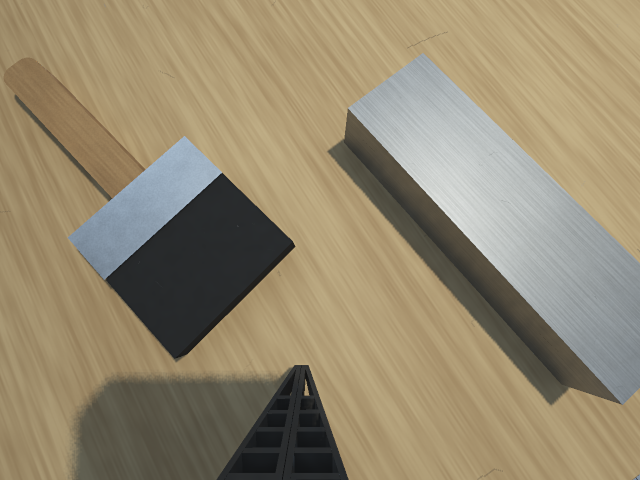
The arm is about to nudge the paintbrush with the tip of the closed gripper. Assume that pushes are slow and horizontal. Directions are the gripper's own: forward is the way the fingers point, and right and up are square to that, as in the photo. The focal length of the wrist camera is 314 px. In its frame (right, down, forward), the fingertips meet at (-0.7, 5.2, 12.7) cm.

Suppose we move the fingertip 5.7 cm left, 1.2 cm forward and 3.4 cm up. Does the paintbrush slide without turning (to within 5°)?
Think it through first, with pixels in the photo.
The push goes from (301, 369) to (169, 280).
In the photo, it goes mostly left.
The center of mass is at (149, 204).
The push's line passes below the center of mass.
Pushing left, below the center of mass, turns it clockwise.
Answer: No.
